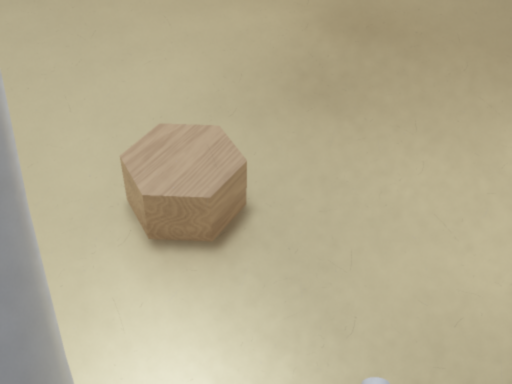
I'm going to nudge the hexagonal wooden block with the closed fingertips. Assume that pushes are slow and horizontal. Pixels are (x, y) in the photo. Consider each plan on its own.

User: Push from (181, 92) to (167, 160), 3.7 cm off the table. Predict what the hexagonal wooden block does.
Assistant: It slides, and turns counterclockwise by about 20° (seen from above).

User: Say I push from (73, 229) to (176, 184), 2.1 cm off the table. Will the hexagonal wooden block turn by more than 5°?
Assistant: No.

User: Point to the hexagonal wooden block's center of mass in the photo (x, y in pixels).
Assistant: (184, 180)
